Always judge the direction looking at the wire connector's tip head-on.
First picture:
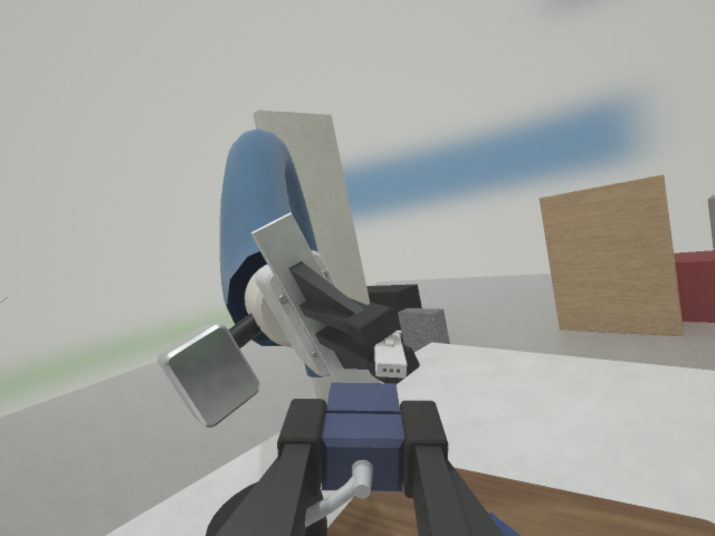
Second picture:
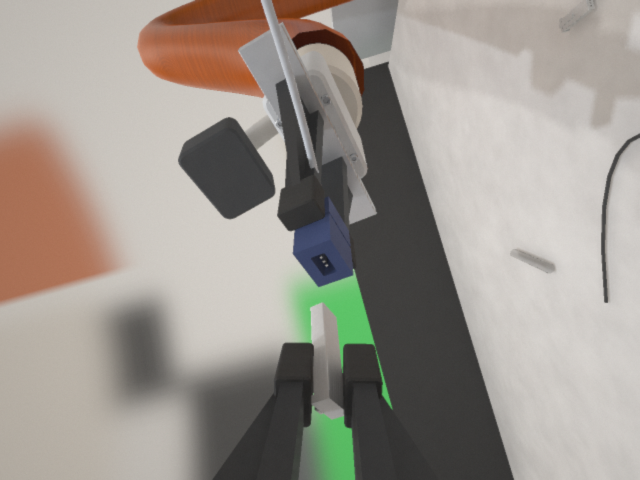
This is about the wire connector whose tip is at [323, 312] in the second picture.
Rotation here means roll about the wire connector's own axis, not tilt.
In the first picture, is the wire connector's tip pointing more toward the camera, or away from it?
Toward
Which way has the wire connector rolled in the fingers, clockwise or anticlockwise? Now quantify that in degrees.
Clockwise, 28.9°
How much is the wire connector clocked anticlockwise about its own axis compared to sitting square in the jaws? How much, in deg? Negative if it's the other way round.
-28.9
